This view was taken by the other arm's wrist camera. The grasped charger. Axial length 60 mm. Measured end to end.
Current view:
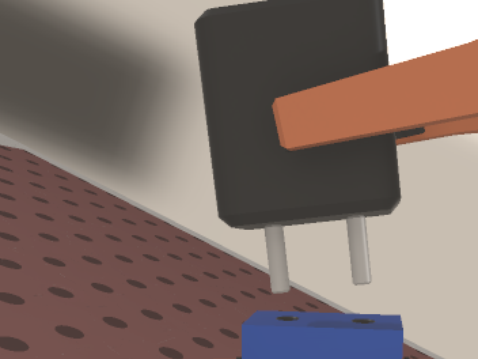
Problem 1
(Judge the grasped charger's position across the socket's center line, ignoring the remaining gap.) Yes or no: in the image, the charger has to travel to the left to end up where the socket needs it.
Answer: No
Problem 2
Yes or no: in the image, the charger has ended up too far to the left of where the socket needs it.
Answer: Yes
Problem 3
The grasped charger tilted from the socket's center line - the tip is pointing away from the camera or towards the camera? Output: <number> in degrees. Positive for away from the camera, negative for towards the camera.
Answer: -5
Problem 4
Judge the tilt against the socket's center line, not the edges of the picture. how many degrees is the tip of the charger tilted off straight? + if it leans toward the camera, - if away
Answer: +5°
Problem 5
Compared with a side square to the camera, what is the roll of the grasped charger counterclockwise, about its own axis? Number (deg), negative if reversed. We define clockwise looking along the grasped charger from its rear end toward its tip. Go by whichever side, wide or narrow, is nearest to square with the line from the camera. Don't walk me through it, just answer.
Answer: -6
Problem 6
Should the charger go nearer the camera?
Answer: No
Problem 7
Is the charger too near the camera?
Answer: Yes
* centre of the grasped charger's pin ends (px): (321, 288)
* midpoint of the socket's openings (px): (325, 319)
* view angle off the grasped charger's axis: 87 degrees
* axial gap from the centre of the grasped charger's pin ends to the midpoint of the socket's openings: 9.3 mm
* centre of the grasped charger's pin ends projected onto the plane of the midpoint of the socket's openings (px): (320, 328)
